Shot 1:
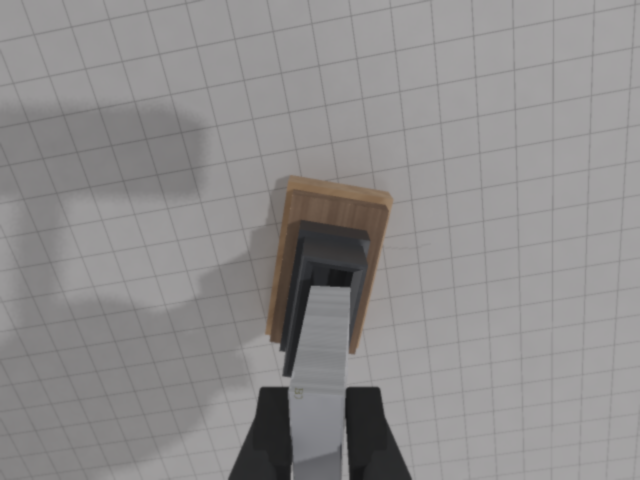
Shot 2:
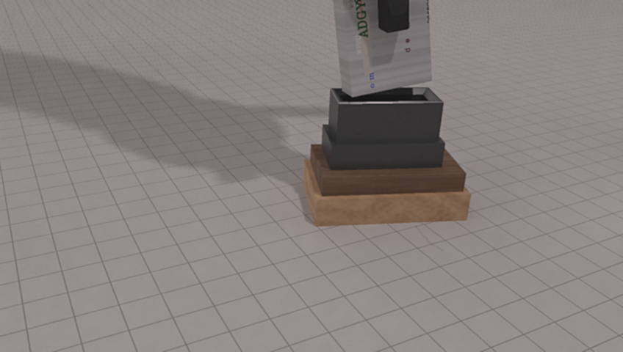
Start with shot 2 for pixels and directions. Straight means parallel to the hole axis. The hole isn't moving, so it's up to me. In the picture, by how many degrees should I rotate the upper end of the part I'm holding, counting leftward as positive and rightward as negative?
-9°
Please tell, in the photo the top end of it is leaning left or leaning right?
left
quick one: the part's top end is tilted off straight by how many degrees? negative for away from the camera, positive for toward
-2°
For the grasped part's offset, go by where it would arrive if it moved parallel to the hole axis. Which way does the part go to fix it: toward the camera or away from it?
Away from the camera, 2.2 mm.
